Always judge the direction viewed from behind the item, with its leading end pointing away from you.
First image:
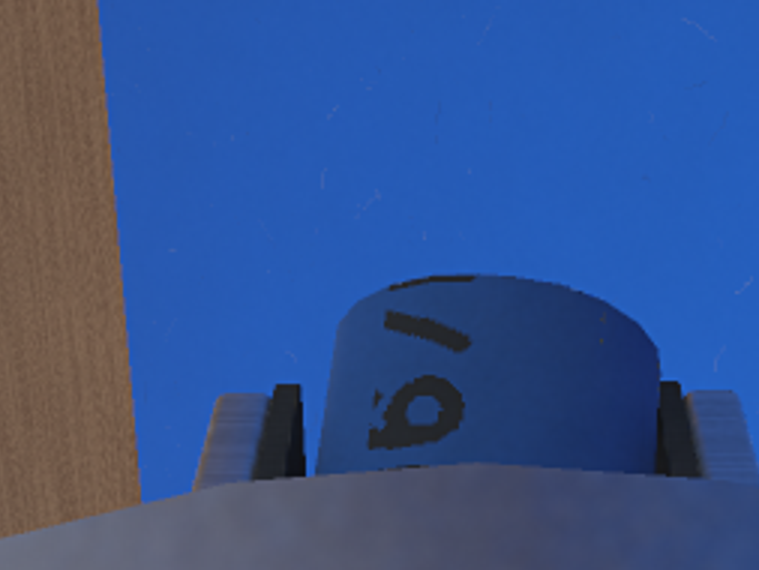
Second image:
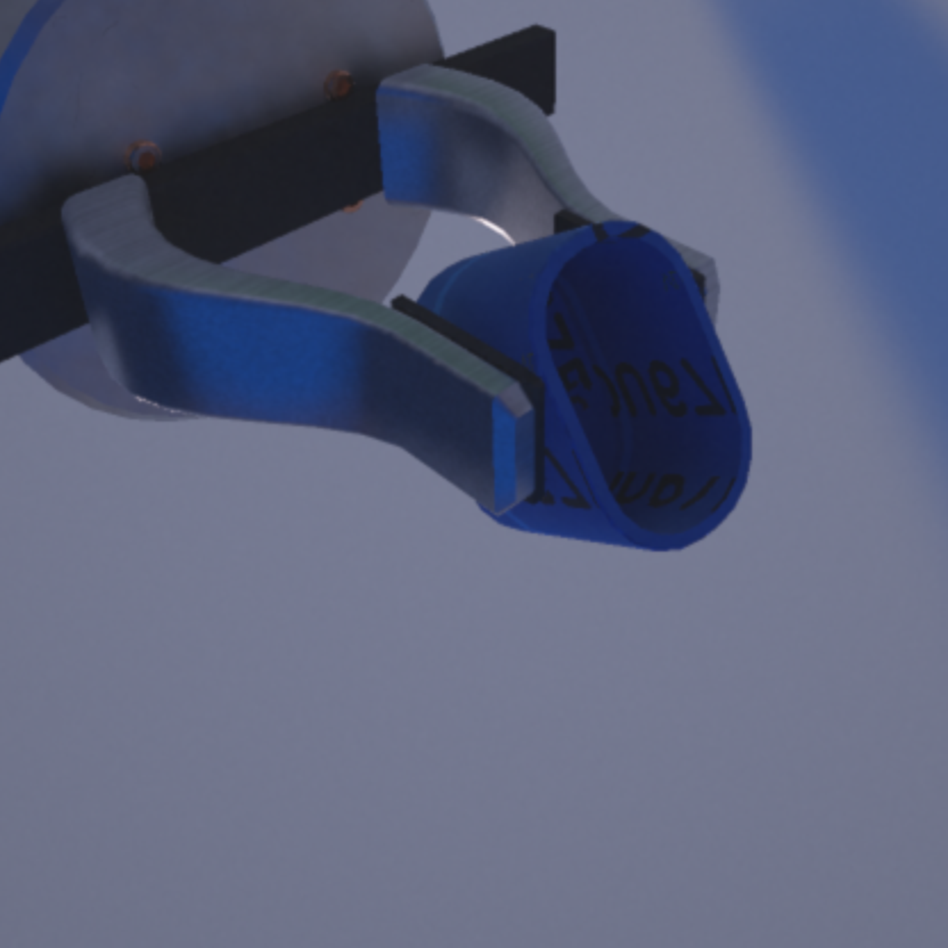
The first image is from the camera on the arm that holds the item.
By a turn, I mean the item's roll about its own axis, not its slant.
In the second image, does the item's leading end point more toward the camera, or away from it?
toward
